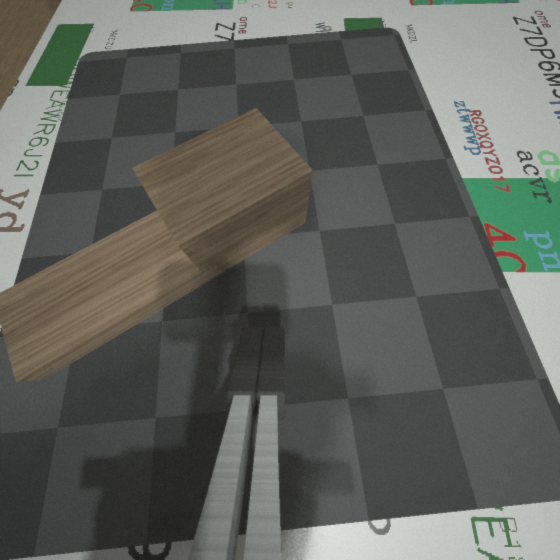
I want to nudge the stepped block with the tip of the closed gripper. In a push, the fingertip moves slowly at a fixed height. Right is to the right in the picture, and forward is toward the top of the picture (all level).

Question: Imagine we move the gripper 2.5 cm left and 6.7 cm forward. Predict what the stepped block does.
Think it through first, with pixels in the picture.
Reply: The push goes from [264, 339] to [223, 218].
In the picture, it goes mostly up.
The center of mass is at [193, 226].
The push's line passes right of the center of mass.
Pushing up, right of the center of mass, turns it counterclockwise.
Answer: It slides, and turns counterclockwise by about 15° (seen from above).

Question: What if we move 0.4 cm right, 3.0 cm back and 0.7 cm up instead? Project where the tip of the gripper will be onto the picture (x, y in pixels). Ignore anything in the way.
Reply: [270, 414]

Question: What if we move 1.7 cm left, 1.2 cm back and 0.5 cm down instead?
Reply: [229, 365]

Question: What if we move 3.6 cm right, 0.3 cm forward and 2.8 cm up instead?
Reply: [356, 323]

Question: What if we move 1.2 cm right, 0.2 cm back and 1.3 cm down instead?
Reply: [288, 345]

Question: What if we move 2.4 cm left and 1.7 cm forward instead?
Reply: [216, 303]
